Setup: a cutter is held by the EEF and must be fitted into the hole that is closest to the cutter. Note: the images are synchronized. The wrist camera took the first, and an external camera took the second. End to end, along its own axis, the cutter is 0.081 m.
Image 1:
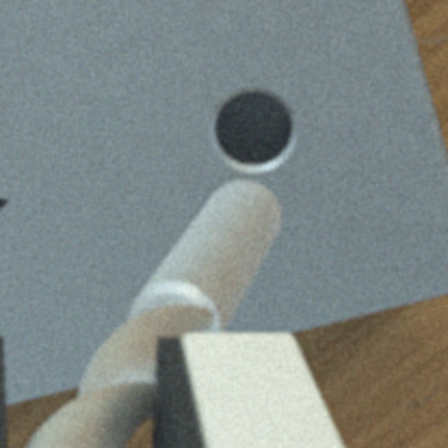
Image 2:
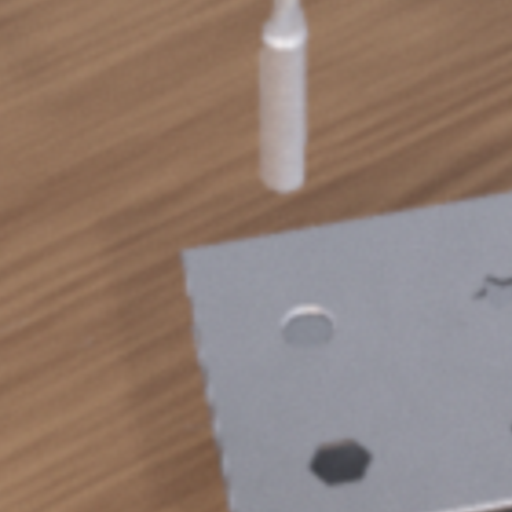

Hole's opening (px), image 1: [253, 130]
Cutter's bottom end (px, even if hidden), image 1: [245, 215]
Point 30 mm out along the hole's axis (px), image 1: [242, 212]
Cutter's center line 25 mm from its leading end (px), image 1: [198, 287]
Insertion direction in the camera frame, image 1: [0.18, -0.35, 0.92]
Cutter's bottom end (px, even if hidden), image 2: [282, 178]
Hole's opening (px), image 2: [308, 326]
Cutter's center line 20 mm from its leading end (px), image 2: [283, 98]
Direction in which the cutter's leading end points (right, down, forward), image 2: [-0.08, 0.64, 0.77]
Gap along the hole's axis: 38.8 mm
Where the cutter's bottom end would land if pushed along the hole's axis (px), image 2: [302, 336]
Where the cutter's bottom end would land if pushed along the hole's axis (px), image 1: [258, 108]
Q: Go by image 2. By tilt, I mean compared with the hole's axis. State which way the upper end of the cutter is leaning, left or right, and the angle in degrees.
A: Right, 5 degrees
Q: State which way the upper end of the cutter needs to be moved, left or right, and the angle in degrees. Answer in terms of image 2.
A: Left, 5 degrees
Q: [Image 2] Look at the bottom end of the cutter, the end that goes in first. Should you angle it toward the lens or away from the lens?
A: toward
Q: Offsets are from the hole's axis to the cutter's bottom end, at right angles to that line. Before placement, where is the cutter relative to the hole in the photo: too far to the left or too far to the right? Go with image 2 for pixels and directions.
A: It's too far to the left.
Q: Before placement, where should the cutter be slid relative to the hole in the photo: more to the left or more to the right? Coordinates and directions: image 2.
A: It should be slid more to the right.
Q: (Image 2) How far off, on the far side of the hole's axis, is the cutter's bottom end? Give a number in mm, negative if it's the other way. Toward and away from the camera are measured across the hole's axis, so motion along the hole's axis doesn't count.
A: -2.4
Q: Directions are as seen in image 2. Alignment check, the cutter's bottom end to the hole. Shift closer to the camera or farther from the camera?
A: Farther
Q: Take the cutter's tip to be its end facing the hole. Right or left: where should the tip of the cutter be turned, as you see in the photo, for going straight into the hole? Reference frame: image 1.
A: left
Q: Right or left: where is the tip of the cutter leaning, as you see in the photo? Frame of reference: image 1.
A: right
